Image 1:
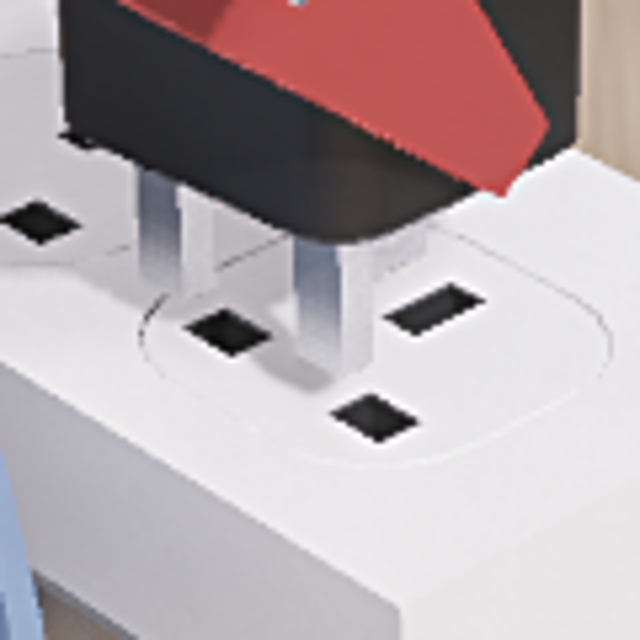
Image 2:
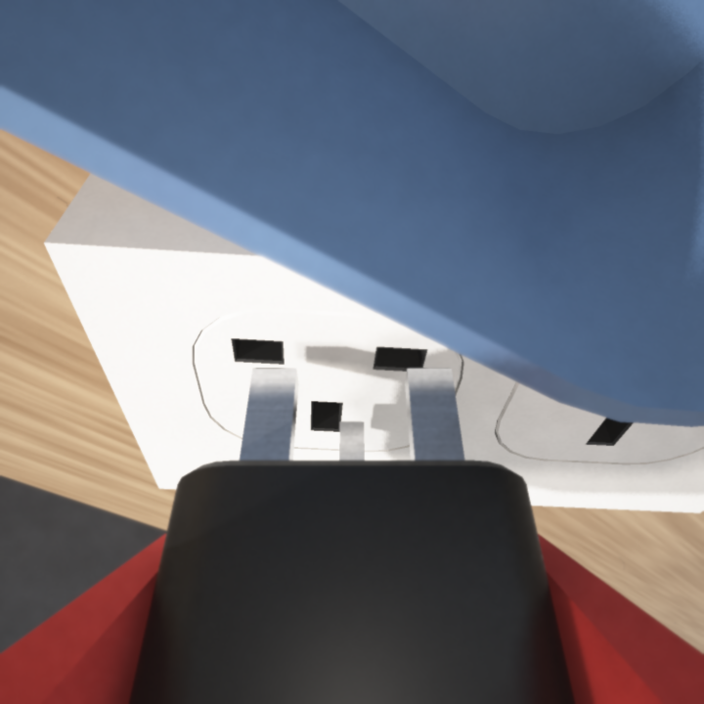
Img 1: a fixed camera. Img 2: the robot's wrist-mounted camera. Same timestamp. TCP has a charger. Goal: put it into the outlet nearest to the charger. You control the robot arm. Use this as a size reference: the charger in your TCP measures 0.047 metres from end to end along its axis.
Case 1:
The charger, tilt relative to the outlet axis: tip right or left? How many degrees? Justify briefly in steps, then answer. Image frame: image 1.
Tip at (328, 291)
10 mm back along its center line: (325, 200)
If it were straight, that would be at (322, 203)
The difference has a component of 3.2 px right
At about 10.45 px/mm, that's 3.2 / 10.45 = 0.3 mm
Its tail end leans asin(0.3 / 10) = 2° that way, so its tip points left
Final answer: 2 degrees left

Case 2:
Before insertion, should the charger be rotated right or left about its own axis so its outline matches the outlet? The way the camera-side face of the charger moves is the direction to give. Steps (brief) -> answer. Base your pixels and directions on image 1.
Across its tip, its midline runs from (240, 332) to (412, 251)
Matched to the outlet, that would run from (234, 329) to (417, 254)
So it's rolled about 4° right
Final answer: Left

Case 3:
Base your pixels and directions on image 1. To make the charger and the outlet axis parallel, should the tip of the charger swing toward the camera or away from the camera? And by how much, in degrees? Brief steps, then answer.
Tip at (328, 291)
10 mm back along its center line: (325, 200)
If it were straight, that would be at (322, 203)
The difference has a component of 2.5 px away from the camera
At about 5.13 px/mm, that's 2.5 / 5.13 = 0.5 mm
Its tail end leans asin(0.5 / 10) = 3° that way, so its tip points toward the camera
Final answer: 3 degrees away

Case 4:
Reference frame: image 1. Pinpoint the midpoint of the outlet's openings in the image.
(375, 337)

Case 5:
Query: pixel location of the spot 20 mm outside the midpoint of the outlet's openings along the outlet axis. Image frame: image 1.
(365, 161)

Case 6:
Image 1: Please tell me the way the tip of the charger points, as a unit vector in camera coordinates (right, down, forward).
[-0.06, 0.89, 0.45]

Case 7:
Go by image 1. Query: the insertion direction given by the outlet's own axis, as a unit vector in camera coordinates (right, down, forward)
[-0.04, 0.86, 0.50]

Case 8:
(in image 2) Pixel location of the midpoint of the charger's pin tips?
(351, 408)

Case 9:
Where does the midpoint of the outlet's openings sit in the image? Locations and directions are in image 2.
(327, 392)

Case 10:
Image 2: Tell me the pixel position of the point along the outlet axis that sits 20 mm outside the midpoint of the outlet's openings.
(320, 504)

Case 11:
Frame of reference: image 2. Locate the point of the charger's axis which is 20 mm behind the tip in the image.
(351, 533)

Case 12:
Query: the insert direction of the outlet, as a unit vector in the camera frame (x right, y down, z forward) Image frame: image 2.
[0.02, -0.75, 0.66]

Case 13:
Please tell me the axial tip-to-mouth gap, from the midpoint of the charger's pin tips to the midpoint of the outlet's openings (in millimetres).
4.6

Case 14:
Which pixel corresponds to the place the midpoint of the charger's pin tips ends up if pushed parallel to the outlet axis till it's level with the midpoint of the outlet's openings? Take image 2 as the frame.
(352, 385)

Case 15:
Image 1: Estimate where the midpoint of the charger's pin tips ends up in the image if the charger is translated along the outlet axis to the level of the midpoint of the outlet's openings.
(330, 331)

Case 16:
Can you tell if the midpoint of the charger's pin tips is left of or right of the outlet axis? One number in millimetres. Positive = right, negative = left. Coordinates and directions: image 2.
4.1
